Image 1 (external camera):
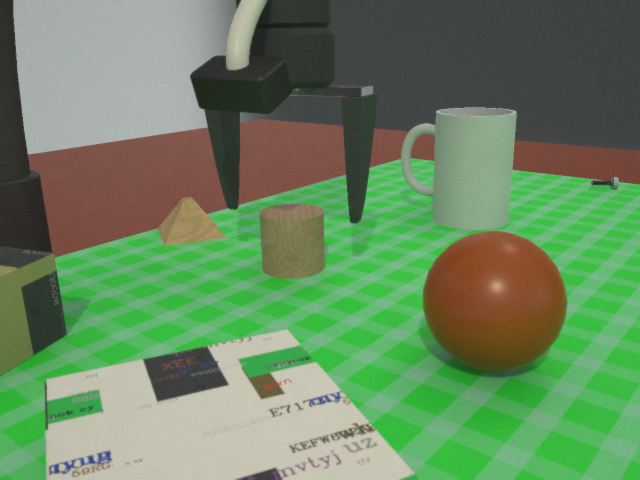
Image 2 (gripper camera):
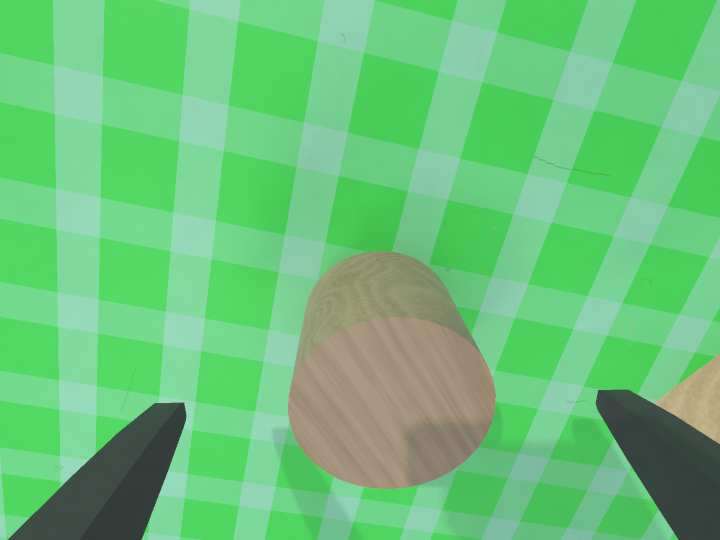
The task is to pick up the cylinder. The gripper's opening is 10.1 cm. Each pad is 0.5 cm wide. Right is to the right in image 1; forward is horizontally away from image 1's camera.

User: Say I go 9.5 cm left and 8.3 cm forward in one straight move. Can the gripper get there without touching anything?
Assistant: No.
